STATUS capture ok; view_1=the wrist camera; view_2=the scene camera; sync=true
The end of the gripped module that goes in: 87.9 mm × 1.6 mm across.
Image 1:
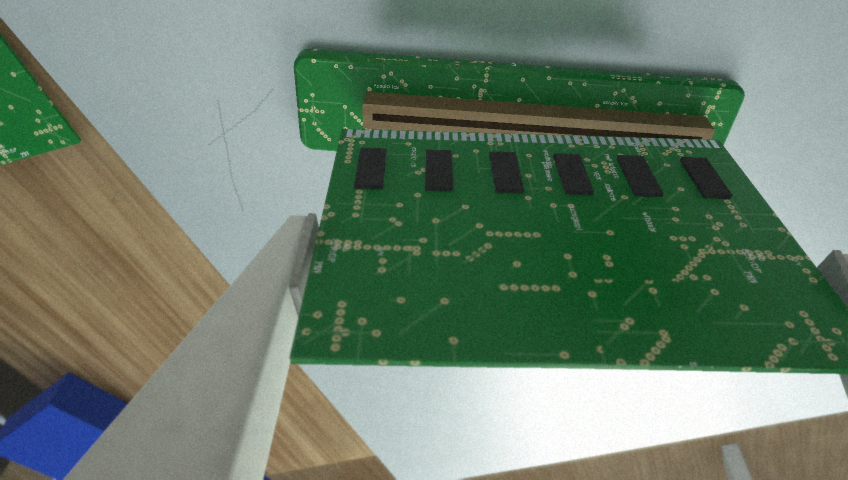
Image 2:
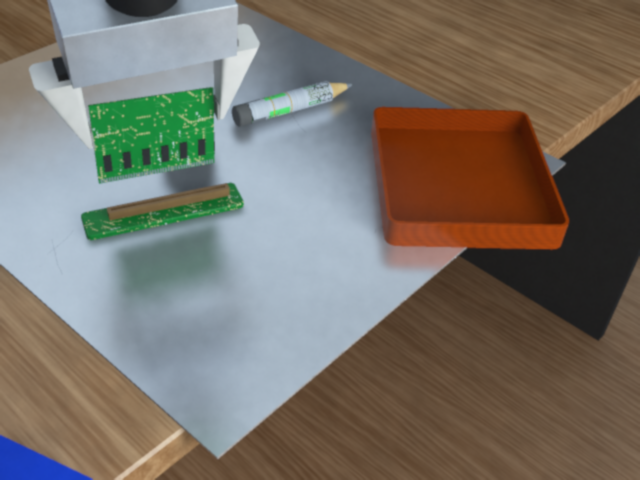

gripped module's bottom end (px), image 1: (531, 136)
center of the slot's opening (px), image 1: (537, 128)
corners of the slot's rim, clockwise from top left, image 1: (378, 113), (696, 136), (693, 143), (378, 120)
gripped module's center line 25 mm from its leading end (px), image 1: (548, 200)
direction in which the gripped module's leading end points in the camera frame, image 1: [-0.01, -0.64, 0.77]
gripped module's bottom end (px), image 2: (157, 172)
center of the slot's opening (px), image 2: (169, 197)
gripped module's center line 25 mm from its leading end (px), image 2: (155, 145)
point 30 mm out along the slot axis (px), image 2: (165, 166)
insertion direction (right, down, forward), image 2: [-0.05, 0.73, 0.68]
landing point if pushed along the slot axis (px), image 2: (160, 192)
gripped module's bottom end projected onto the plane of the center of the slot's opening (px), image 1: (523, 99)
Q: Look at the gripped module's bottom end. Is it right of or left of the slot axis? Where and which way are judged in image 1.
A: left
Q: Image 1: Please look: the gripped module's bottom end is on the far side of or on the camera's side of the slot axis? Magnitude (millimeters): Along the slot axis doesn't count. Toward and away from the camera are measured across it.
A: 9 mm to the camera's side
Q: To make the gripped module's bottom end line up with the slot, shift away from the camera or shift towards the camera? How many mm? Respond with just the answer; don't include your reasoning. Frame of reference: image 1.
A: 9 mm away
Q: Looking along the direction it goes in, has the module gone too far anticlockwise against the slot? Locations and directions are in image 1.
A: Yes
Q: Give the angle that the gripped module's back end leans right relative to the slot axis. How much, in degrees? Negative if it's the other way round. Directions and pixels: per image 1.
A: 2
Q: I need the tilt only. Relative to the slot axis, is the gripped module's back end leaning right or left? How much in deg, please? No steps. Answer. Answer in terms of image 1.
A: 2° right
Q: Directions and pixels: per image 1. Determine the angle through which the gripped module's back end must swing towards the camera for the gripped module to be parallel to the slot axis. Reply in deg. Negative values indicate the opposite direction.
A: 1
